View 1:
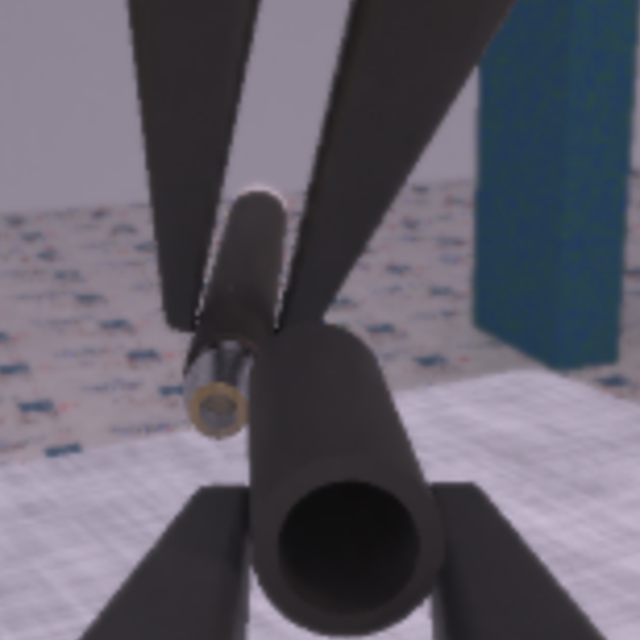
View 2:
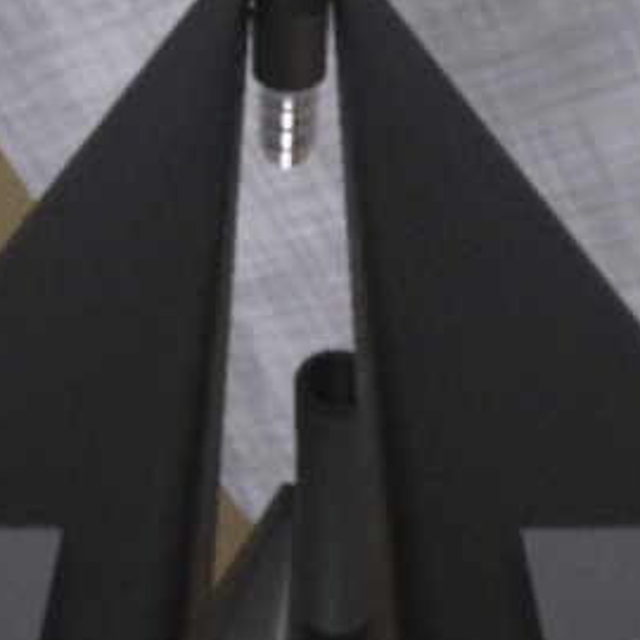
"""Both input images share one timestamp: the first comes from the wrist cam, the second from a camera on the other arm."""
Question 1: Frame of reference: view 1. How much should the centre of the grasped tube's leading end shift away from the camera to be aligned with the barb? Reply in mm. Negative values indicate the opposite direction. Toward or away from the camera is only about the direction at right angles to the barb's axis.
+15
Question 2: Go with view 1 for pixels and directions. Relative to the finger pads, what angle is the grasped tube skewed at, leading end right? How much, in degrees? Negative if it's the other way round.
-4
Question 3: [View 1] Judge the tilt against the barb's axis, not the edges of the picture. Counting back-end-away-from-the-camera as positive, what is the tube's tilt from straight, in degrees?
-6 degrees
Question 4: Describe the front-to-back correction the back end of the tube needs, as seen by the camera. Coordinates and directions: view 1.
Leaning away from the camera
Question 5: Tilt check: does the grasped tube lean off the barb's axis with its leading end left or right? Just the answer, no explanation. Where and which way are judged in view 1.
Left
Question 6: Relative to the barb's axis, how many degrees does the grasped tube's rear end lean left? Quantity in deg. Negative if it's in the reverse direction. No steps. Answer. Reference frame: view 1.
-3
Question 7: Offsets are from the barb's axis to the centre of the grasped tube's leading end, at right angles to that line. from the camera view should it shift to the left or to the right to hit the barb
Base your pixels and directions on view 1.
to the left
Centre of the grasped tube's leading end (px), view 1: (315,388)
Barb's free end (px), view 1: (218,411)
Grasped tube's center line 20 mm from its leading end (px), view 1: (326,445)
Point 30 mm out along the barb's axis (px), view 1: (197,511)
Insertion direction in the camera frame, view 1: [0.00, -0.40, 0.92]
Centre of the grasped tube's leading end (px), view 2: (337,380)
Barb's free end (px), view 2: (286,151)
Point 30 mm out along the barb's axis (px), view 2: (281,296)
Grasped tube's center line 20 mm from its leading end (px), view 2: (337,478)
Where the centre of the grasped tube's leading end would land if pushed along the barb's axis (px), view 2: (349,223)
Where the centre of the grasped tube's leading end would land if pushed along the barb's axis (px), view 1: (317,303)
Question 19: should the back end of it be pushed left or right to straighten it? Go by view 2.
left
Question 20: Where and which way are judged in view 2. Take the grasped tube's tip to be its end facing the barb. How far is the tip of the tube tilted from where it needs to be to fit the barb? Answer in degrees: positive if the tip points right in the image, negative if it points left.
-3°
